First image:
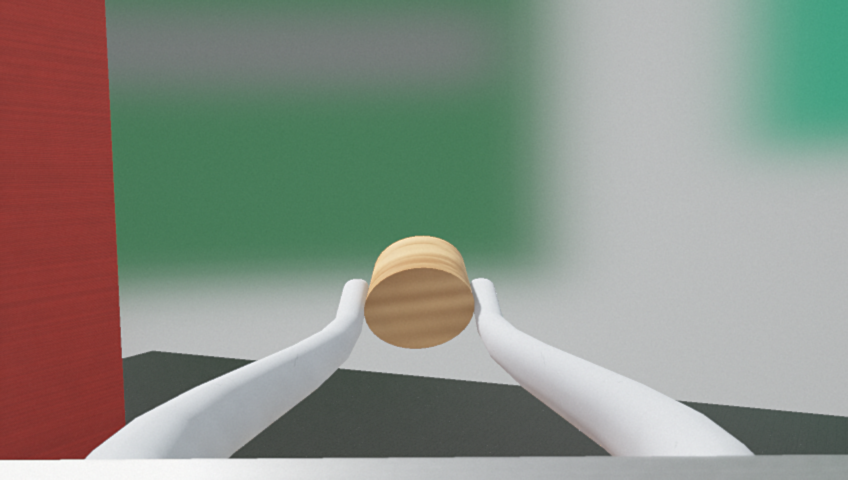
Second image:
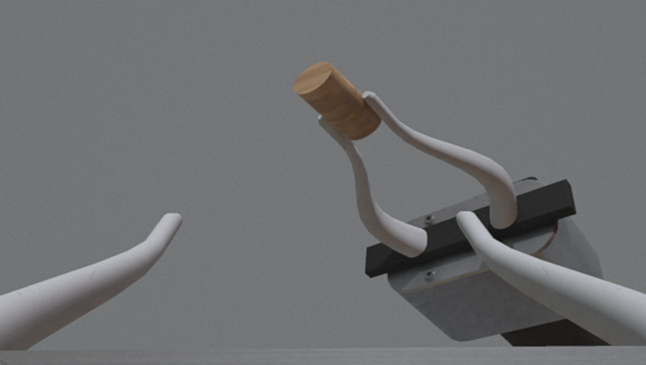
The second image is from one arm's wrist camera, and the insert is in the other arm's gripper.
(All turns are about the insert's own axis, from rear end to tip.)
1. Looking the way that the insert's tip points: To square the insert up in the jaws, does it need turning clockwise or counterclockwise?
clockwise

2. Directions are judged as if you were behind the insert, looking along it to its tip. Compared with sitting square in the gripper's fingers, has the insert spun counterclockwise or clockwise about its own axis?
counterclockwise

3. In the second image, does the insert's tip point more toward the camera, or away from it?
toward

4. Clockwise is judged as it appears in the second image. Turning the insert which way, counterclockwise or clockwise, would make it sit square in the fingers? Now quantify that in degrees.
counterclockwise, 7°

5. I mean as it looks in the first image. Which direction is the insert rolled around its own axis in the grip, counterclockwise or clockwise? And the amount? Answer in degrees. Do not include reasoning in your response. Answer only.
counterclockwise, 7°
